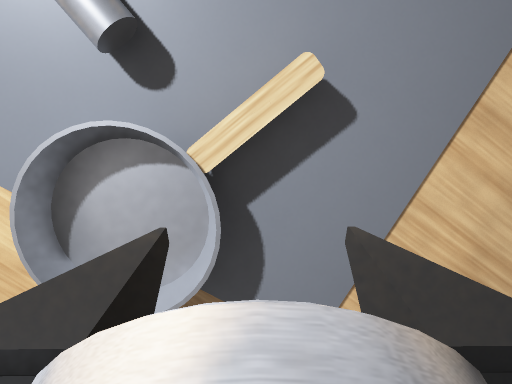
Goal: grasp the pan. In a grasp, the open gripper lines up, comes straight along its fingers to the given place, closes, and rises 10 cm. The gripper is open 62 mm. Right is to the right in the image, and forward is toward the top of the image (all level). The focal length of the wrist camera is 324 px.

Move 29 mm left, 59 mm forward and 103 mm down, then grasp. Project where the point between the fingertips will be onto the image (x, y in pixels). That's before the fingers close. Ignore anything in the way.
[210, 93]

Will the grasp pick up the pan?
No

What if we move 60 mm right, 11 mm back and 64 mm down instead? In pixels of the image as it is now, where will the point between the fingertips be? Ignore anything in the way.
[366, 216]

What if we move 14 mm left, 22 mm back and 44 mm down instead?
[229, 248]

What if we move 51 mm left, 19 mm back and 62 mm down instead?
[162, 233]

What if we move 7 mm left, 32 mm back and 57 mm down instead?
[243, 258]
